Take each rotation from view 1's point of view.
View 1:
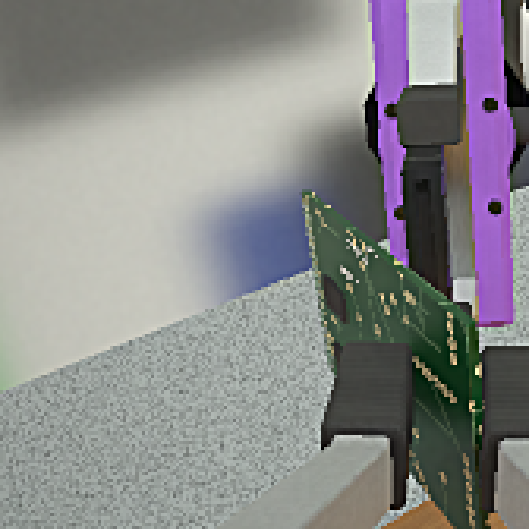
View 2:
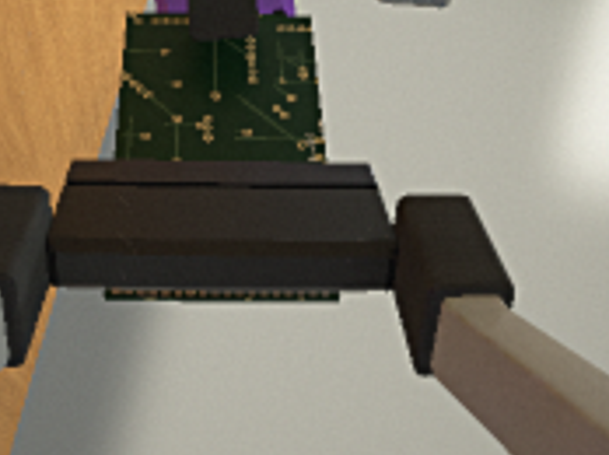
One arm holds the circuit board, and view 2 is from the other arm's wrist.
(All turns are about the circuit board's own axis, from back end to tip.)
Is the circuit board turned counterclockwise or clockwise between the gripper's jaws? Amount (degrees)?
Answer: Counterclockwise, 7°
